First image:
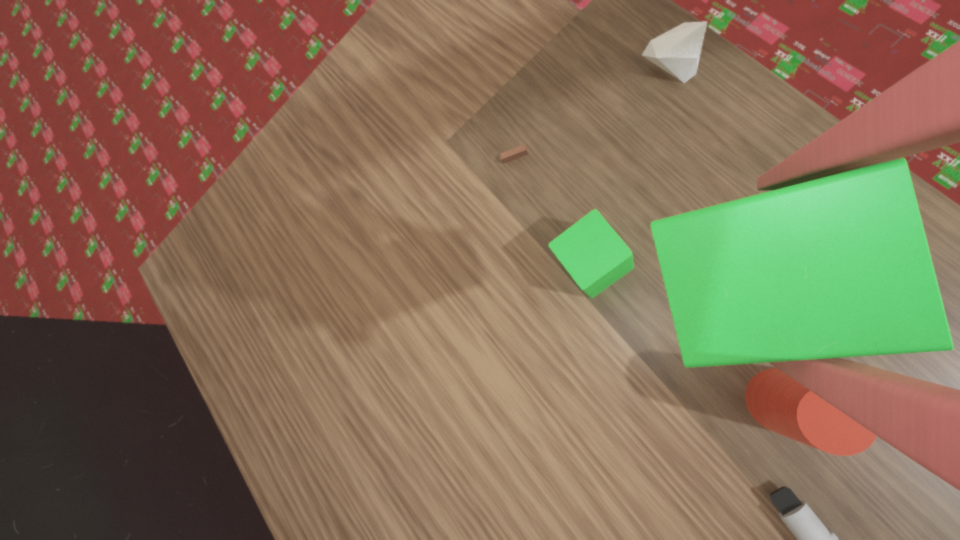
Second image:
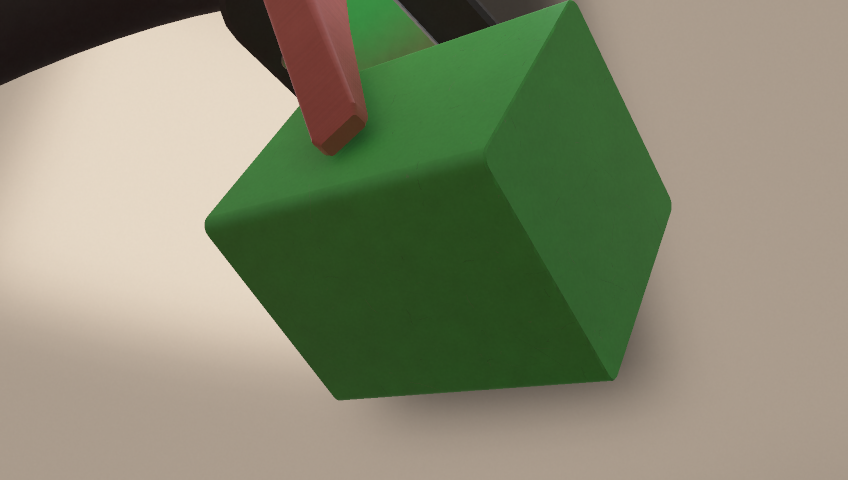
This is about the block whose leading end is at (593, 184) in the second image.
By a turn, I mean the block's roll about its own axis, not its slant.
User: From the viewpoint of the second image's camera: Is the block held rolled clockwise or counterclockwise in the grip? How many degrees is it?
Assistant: 6° clockwise

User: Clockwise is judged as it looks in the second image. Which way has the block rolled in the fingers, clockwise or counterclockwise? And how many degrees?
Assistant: 6° clockwise

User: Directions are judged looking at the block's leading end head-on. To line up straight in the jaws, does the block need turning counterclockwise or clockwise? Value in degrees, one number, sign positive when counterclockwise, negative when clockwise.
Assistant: +6

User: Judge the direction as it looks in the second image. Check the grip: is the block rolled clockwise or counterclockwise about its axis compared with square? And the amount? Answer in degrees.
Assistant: 6° clockwise
